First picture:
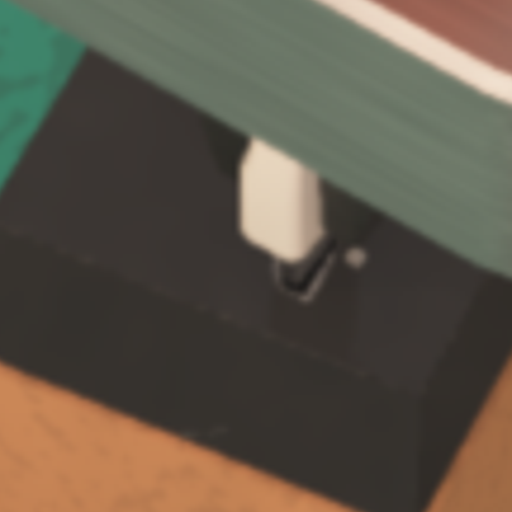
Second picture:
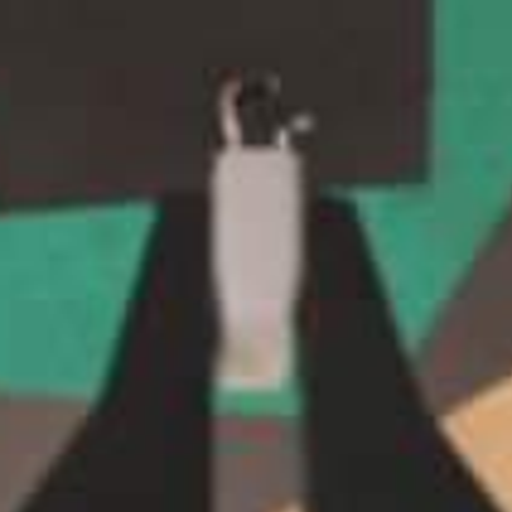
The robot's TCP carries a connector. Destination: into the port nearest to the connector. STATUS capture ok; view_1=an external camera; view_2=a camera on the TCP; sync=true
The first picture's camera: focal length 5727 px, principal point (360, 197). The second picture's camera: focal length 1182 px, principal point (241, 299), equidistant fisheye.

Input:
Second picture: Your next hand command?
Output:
Turn the connector 8.4° counterclockwise, as seen from its back end. Then slide it straight in.

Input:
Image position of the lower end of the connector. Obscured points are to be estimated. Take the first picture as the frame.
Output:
(314, 234)

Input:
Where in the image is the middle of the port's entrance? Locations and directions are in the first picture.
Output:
(314, 242)

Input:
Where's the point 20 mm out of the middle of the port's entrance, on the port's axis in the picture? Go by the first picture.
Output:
(316, 146)

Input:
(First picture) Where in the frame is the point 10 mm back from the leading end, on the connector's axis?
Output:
(314, 187)

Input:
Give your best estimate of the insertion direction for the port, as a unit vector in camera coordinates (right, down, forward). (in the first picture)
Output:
[-0.02, 0.54, 0.84]

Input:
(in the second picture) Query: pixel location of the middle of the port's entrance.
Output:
(254, 124)

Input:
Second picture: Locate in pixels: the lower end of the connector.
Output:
(254, 134)

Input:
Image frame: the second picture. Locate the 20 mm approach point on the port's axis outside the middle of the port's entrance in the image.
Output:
(257, 277)

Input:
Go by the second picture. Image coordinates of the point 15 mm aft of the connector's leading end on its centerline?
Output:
(254, 249)

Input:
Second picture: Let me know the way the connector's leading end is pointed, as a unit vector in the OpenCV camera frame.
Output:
[0.00, -0.86, 0.51]

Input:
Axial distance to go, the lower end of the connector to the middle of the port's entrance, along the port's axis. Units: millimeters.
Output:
2 mm

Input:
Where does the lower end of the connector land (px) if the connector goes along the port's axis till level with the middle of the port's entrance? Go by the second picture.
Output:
(254, 124)

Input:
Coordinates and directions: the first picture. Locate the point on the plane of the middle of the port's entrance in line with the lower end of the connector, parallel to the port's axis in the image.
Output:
(314, 241)

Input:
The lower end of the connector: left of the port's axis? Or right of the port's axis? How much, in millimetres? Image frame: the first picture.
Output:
0 mm
